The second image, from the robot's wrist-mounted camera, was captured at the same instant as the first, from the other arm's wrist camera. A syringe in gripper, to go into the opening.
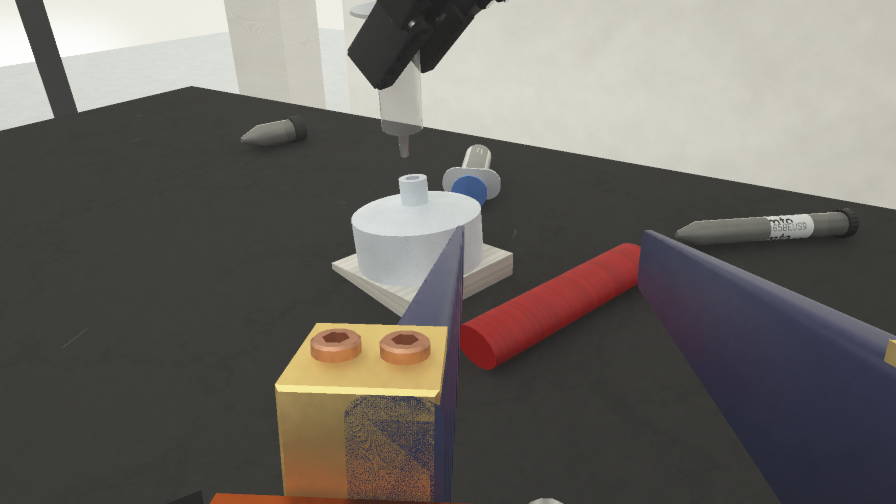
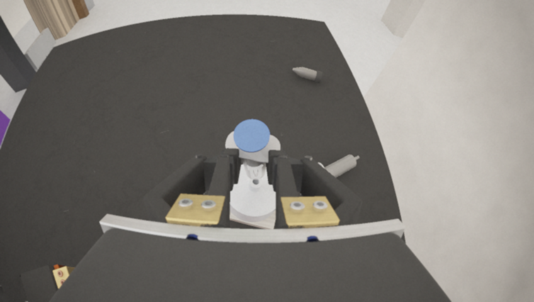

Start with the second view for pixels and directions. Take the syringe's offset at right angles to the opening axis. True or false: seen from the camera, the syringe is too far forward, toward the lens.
False
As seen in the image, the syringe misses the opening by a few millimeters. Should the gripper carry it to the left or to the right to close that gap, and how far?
To the right, 1.7 mm
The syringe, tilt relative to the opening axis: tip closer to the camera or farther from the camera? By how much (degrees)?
farther, 11°
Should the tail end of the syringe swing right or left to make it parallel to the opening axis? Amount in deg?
right, 6°
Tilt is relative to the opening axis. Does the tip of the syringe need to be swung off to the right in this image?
No.
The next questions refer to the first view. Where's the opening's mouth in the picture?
(412, 177)
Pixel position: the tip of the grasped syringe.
(404, 155)
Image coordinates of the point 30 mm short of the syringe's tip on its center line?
(400, 92)
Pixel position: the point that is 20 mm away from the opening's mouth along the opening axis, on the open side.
(408, 135)
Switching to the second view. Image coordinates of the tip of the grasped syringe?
(256, 174)
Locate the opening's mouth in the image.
(256, 181)
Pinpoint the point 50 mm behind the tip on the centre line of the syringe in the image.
(253, 154)
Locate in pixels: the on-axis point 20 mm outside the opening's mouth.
(258, 172)
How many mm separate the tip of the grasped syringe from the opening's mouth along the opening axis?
11.0 mm
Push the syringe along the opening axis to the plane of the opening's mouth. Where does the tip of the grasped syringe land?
(254, 179)
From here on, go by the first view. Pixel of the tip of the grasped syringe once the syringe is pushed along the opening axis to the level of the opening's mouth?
(407, 178)
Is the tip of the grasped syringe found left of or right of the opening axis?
left
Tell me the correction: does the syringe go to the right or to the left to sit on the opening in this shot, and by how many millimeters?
To the right, 2.6 millimeters
